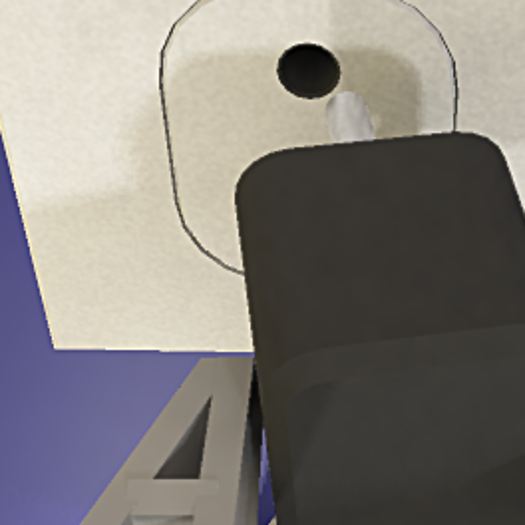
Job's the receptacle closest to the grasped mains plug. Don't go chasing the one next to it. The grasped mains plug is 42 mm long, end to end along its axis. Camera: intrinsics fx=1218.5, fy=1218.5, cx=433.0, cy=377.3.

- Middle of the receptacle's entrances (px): (311, 149)
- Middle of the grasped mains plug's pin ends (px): (347, 178)
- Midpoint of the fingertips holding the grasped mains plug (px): (403, 388)
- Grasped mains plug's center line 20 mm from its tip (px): (378, 313)
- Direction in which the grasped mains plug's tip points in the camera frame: [-0.19, -0.76, 0.62]
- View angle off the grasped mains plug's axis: 42°
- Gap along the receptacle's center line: 3 mm
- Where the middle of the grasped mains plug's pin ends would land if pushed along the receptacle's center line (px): (348, 163)
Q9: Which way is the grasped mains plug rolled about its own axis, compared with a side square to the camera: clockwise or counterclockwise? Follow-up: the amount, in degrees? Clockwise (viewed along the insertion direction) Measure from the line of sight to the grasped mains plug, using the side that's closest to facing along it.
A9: Clockwise, 8°
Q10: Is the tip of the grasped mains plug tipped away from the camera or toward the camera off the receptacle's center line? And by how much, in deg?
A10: Toward, 4°
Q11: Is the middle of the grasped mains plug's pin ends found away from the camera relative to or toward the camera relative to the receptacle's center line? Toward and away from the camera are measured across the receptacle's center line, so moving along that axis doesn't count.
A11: Away
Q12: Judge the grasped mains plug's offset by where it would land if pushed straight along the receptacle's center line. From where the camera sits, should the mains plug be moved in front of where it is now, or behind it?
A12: in front
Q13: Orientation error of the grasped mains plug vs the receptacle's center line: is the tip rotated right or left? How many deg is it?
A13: Left, 11°
